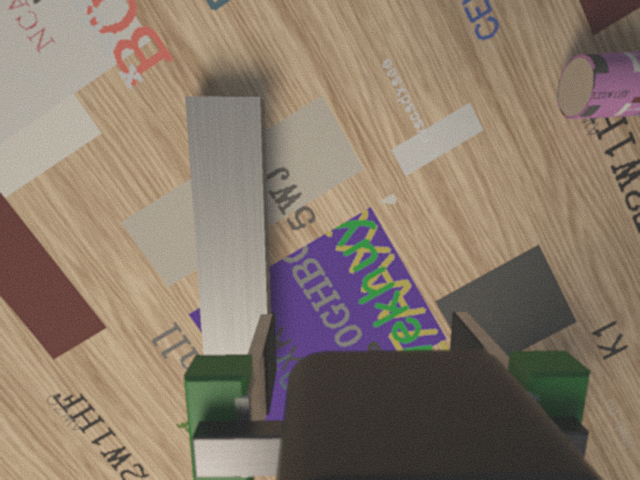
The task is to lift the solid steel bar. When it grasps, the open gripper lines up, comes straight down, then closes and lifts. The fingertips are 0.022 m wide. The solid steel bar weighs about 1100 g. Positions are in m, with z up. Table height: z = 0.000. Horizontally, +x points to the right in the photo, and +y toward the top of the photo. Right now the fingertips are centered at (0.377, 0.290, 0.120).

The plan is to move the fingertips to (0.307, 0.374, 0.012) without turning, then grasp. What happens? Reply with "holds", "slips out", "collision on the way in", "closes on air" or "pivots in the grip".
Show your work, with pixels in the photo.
Open fingertips: (165, 113) and (273, 112)
Their height above the table: 0.012 m
Way in: clear.
The fingers overlap it by 0.008 m from their tips.
Width at the pads: 0.040 m
Once gripped, the pads press on it head-on.
Weight: about 1100 g
Center of mass: (234, 249), 0.080 m horizontally from the middle of where it's gripped
That's more twist than the pads can resist.
Answer: pivots in the grip
